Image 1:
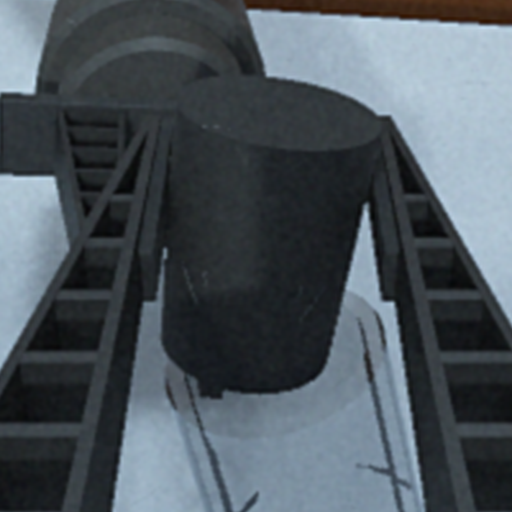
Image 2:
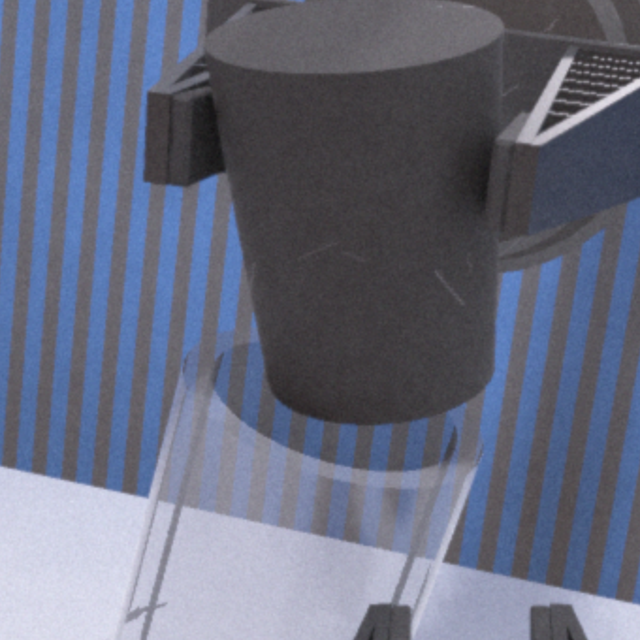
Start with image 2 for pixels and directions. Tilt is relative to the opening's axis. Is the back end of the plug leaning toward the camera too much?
Yes
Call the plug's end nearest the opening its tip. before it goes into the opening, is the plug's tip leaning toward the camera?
no
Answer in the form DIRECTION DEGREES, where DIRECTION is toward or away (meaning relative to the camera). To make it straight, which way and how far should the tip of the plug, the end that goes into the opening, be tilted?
toward 5
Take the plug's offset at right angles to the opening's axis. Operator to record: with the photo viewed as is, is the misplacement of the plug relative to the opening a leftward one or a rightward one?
Rightward
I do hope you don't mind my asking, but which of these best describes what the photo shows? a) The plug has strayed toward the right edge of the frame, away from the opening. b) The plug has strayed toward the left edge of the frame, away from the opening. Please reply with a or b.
a
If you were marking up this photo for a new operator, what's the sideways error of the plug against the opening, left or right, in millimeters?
Right, 4 mm
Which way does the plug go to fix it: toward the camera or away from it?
Toward the camera, 2 mm.
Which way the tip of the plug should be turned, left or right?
It should be turned to the left.
